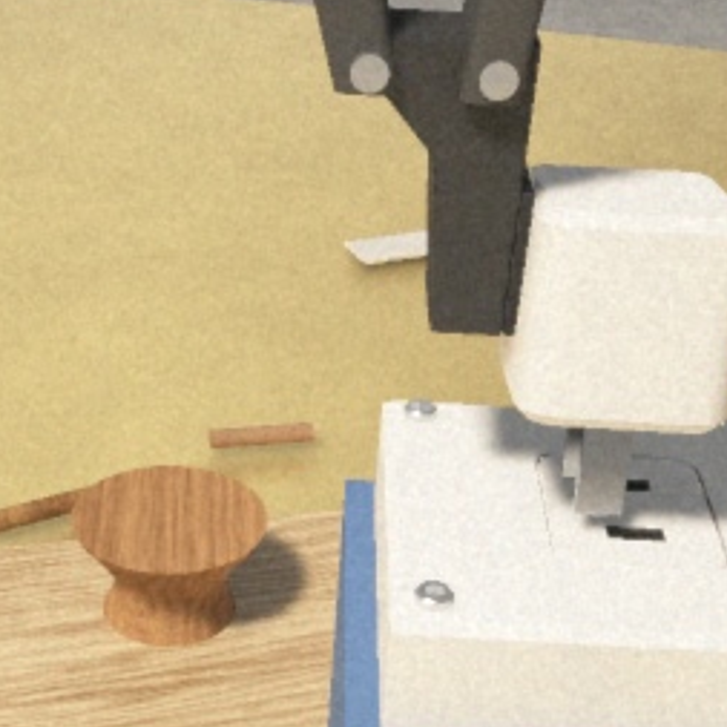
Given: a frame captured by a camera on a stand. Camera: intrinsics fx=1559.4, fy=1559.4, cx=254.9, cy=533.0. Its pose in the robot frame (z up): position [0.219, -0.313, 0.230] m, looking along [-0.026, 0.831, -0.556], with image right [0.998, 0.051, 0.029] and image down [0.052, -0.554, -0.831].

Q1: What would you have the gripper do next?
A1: Tilt the gripped object's rear end 9° to the near side, pivoting on its bottom. Move the gripped object 6 mm right and 2 mm to the far side. Then guide it straight in.

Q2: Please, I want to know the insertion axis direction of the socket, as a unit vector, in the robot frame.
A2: [0.00, 0.00, -1.00]

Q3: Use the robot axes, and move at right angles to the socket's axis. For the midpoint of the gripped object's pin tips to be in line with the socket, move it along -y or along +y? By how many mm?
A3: 1 mm +y

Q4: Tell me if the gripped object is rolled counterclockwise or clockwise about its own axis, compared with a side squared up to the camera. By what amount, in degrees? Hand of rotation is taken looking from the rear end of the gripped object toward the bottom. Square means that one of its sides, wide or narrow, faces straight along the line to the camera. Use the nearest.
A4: 12° counterclockwise

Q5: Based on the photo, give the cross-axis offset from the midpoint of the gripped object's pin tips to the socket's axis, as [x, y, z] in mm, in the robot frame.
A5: [5.9, 0.8, 0.0]

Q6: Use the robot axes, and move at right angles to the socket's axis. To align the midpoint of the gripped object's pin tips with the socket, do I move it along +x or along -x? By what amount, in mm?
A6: 6 mm +x

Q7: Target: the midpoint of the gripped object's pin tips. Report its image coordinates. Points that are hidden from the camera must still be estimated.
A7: x=589, y=495

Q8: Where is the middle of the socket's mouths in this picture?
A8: x=628, y=508

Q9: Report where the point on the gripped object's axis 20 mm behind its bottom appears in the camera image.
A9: x=609, y=358

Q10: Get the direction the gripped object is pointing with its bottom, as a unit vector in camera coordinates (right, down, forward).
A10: [-0.05, 0.91, 0.41]

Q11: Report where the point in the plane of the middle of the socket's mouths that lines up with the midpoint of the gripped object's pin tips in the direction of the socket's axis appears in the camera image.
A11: x=586, y=509

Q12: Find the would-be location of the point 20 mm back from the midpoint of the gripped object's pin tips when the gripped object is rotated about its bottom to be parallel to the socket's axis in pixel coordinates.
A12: x=611, y=368
